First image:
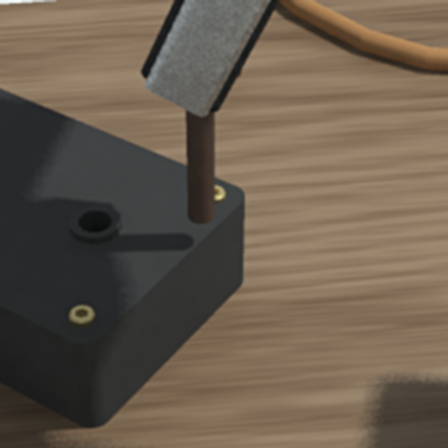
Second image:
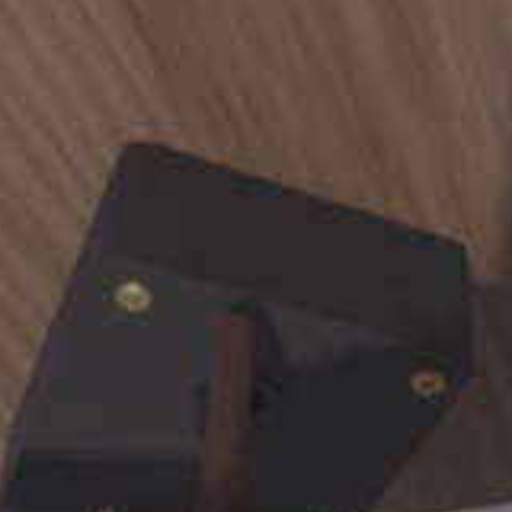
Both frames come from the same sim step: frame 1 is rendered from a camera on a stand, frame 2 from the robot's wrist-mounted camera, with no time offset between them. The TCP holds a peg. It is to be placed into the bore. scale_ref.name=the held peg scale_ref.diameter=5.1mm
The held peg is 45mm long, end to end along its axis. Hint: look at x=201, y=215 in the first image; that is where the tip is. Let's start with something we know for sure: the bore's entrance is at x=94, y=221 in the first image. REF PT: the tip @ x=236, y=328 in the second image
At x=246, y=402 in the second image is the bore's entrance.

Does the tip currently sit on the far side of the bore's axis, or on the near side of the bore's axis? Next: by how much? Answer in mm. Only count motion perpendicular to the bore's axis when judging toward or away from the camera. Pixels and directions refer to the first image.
6 mm to the near side

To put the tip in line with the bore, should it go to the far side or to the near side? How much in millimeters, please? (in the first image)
6 mm to the far side

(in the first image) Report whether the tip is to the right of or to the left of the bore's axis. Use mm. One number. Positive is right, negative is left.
+20
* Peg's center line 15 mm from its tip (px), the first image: x=200, y=149
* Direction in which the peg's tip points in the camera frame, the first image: [0.01, 0.71, 0.70]
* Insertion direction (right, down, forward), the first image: [0.01, 0.71, 0.70]
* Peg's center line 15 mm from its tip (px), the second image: x=227, y=421
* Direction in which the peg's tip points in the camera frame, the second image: [0.03, -0.77, 0.64]
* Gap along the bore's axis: 5 mm
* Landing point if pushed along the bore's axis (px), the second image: x=239, y=299
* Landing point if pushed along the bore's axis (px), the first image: x=201, y=235
